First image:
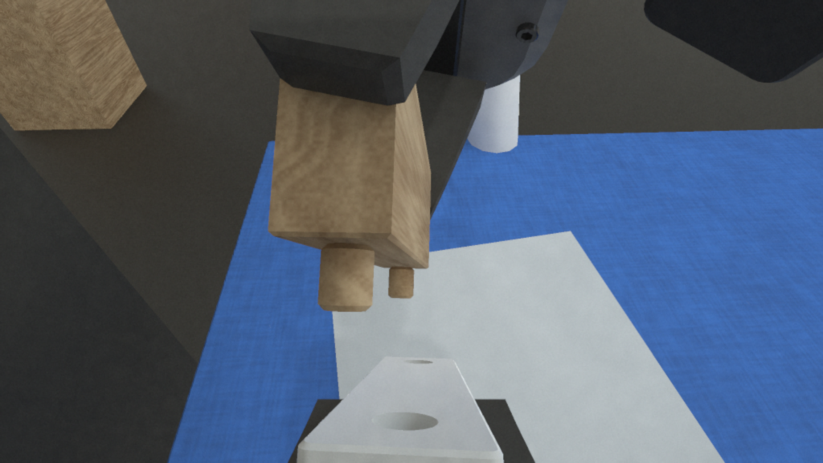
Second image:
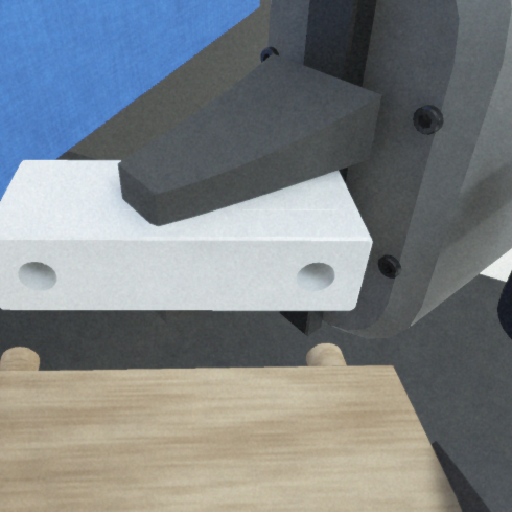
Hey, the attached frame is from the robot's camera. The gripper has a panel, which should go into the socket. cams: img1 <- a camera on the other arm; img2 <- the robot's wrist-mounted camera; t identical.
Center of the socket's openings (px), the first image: (413, 380)
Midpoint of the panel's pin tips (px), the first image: (382, 302)
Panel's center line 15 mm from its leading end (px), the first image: (386, 208)
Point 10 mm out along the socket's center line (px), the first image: (415, 312)
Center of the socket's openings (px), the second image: (176, 276)
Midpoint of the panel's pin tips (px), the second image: (175, 354)
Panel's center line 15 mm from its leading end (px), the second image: (181, 449)
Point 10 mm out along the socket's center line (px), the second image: (175, 323)
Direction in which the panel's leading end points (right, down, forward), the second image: [-0.06, -0.57, 0.82]
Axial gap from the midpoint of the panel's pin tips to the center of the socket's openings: 11 mm
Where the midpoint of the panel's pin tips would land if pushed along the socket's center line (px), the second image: (176, 300)
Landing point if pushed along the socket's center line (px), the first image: (379, 378)
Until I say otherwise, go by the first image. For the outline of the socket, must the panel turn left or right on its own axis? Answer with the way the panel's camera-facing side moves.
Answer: Right
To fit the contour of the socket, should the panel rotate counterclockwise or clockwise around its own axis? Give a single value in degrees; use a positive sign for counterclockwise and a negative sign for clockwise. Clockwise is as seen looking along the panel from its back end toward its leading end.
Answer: +3
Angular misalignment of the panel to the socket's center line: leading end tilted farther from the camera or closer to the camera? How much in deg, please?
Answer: 4° farther
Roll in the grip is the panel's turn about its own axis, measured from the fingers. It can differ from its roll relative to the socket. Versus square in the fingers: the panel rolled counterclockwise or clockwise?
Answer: Clockwise
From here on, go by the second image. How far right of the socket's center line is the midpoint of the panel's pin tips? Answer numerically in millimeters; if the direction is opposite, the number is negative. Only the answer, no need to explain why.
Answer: 0
